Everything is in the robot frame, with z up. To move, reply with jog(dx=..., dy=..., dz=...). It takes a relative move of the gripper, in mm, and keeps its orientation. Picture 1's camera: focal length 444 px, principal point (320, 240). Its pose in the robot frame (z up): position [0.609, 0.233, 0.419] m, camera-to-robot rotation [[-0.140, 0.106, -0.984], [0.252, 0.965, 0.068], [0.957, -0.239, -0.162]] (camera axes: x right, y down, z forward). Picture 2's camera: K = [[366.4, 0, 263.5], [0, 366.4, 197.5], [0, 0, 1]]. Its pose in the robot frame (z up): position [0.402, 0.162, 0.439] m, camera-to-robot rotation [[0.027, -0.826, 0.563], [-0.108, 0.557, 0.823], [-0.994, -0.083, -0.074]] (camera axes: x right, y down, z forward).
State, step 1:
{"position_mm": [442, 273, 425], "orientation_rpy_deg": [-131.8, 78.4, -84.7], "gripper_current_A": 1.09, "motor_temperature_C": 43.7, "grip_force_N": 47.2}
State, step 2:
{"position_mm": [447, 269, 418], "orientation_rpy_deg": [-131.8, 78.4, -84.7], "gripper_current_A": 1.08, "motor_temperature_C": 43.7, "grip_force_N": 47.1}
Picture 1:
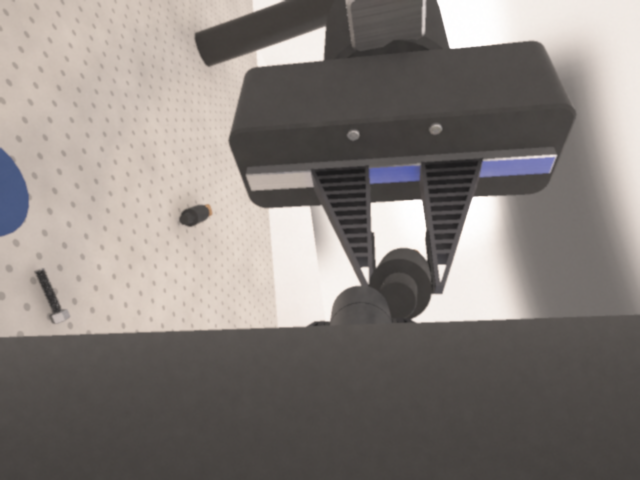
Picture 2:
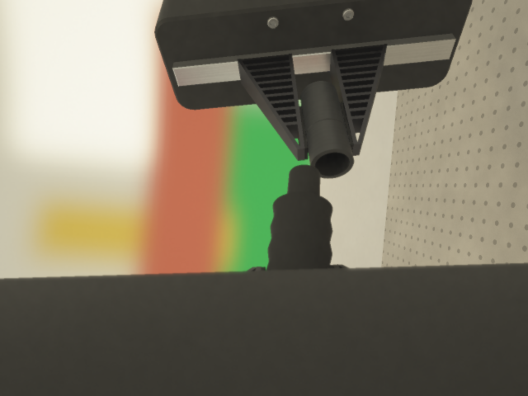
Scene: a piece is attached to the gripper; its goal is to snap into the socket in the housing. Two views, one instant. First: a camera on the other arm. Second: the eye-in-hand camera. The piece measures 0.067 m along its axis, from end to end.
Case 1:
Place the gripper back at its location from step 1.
jog(dx=-5, dy=4, dz=7)

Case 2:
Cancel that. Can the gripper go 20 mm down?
jog(dx=0, dy=0, dz=-20)
